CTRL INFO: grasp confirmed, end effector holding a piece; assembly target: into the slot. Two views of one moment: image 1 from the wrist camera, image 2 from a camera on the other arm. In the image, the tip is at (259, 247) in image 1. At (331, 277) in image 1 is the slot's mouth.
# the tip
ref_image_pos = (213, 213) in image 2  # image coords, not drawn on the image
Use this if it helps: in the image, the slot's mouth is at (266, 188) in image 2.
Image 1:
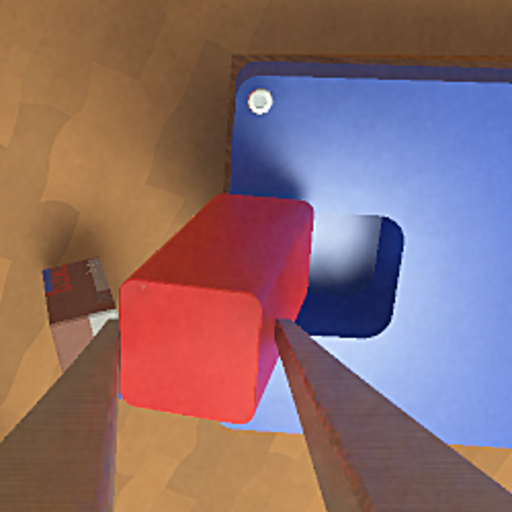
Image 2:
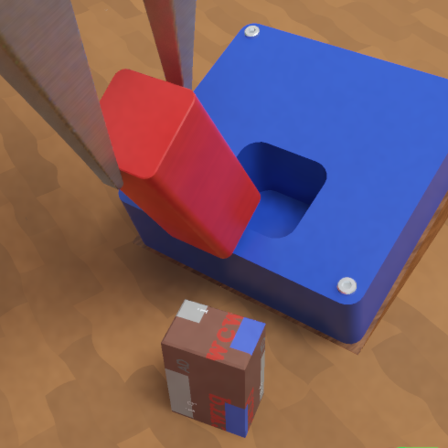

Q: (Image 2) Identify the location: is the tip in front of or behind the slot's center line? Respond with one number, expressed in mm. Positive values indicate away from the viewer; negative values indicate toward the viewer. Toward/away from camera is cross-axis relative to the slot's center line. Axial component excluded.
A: -7.5

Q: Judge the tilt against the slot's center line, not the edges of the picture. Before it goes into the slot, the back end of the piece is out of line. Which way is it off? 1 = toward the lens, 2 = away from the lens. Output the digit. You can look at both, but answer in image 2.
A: 1

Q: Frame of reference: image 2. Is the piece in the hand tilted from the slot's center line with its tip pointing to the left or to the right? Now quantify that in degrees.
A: 10° right

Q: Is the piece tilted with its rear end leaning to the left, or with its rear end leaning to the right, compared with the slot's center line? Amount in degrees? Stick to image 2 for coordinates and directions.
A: 10° left

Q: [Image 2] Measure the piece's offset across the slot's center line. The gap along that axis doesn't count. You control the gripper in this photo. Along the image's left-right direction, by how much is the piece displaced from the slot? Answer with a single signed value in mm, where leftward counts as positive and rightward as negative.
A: +19.0 mm

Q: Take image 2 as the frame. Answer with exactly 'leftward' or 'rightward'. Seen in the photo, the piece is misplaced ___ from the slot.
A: leftward

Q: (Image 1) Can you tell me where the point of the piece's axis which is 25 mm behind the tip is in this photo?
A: (235, 281)

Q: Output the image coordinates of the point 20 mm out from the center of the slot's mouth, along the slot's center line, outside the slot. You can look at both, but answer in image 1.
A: (341, 308)

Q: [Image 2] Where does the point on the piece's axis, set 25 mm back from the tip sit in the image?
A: (187, 183)

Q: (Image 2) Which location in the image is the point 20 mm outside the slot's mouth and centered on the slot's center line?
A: (259, 150)

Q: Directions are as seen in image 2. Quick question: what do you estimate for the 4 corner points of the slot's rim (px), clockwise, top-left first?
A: (250, 136), (334, 168), (284, 244), (200, 207)

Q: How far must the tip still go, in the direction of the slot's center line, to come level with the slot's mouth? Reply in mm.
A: 4.6 mm

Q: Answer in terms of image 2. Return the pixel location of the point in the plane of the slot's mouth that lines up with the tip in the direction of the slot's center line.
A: (216, 221)

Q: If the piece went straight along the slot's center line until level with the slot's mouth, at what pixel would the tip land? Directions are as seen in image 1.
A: (258, 241)

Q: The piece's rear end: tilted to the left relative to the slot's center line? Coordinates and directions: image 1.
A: Yes

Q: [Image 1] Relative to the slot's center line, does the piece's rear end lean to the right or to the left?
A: Left
